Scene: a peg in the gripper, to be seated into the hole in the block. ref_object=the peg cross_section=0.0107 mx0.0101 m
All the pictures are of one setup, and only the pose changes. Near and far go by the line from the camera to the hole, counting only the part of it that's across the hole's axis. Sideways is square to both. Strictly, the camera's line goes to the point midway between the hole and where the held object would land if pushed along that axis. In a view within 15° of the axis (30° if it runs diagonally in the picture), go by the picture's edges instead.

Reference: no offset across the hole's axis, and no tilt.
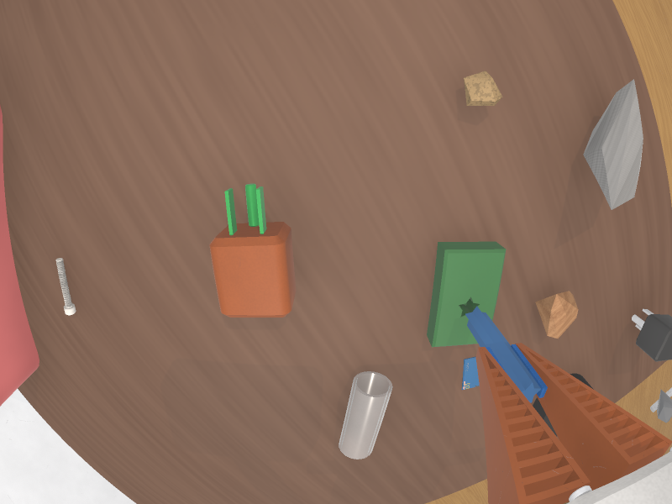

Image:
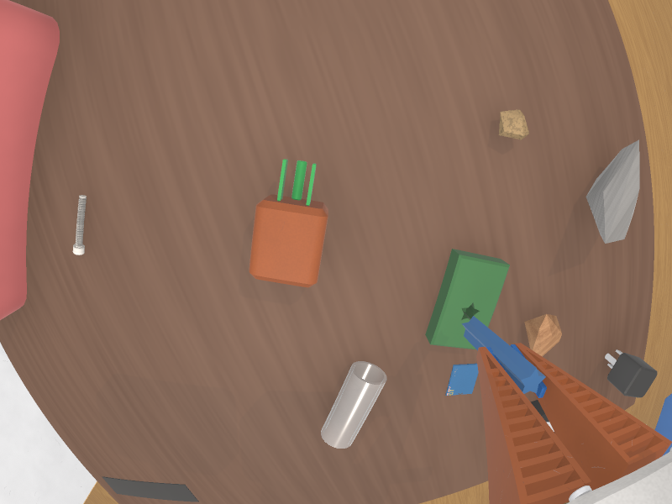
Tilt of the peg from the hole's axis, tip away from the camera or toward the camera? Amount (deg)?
Away, 4.6°

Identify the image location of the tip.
x=471, y=327

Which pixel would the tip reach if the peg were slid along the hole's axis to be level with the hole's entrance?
x=456, y=307

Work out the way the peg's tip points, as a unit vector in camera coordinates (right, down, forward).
[-0.03, -0.12, 0.99]

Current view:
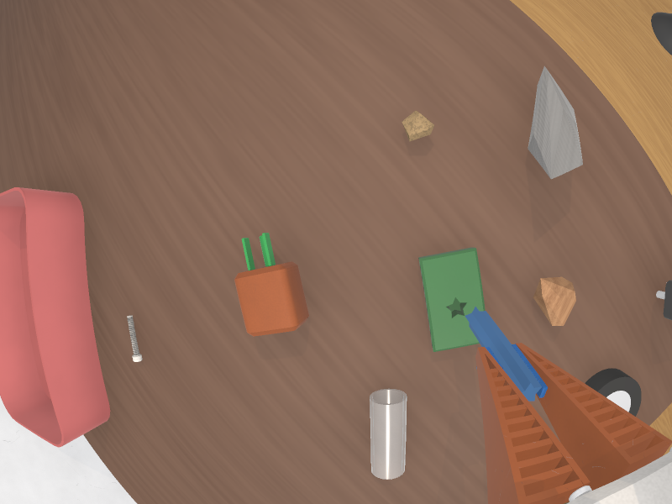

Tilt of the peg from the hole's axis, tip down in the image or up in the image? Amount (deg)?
Up, 16.7°

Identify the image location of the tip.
x=475, y=316

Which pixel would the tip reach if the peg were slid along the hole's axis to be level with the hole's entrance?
x=466, y=306

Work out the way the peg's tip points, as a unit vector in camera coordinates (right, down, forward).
[0.00, -0.30, 0.95]

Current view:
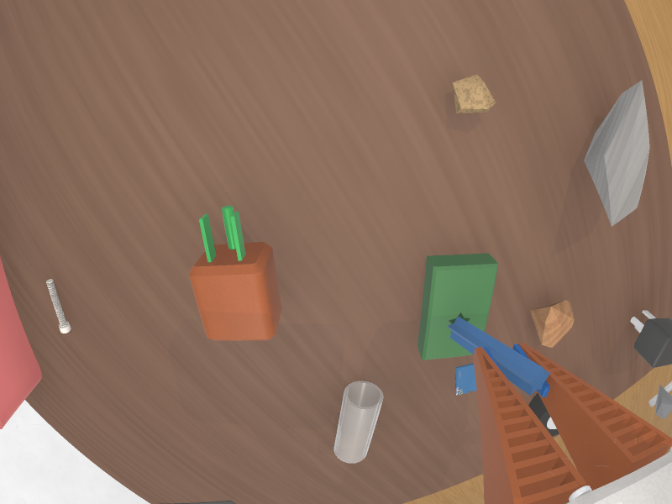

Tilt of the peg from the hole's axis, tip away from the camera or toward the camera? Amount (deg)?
Away, 4.5°

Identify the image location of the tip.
x=456, y=327

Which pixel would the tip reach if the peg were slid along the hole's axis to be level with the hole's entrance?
x=454, y=322

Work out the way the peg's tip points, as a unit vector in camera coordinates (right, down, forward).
[-0.23, -0.13, 0.96]

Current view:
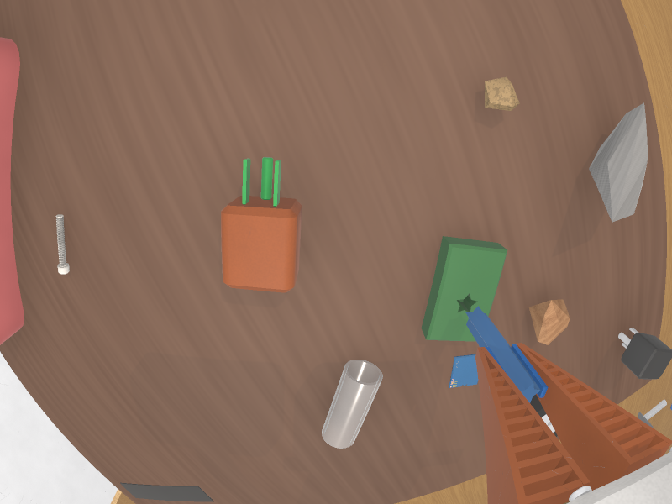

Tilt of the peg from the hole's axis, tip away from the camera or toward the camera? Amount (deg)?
Away, 0.1°

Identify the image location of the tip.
x=475, y=316

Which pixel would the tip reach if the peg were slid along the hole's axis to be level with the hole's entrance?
x=466, y=304

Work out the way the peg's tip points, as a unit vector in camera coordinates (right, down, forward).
[0.00, -0.30, 0.95]

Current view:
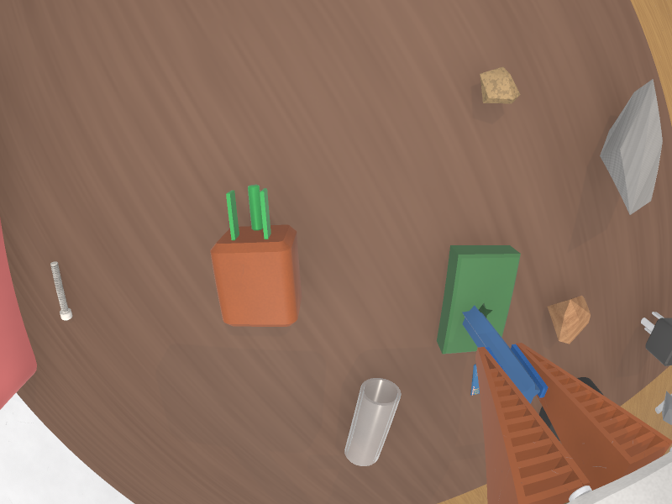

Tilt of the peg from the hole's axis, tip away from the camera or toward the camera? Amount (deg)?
Toward, 1.7°

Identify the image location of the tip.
x=471, y=315

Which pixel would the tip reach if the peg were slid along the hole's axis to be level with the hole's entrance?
x=470, y=315

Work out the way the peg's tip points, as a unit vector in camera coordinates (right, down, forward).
[-0.05, -0.32, 0.95]
